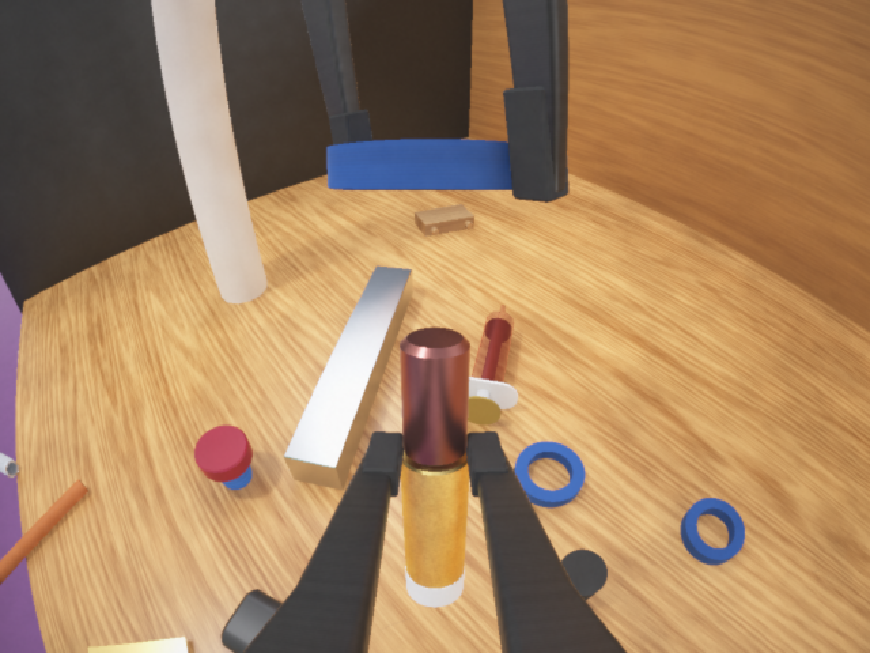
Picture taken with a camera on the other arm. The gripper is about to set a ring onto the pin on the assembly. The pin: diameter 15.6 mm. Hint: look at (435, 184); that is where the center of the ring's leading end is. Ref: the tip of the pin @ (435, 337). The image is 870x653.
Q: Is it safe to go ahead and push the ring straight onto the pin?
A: Yes. It's lined up and straight, so guide it straight on.
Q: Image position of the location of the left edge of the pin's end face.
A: (406, 337)
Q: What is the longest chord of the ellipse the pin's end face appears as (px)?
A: 57 px
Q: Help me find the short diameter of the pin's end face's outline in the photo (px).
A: 21 px
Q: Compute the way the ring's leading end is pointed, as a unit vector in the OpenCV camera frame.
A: [0.00, 0.94, 0.35]
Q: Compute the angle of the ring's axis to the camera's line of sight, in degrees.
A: 87.5°
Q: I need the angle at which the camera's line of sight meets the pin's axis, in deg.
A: 68.3°
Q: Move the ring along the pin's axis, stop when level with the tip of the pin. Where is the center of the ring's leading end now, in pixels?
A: (435, 337)
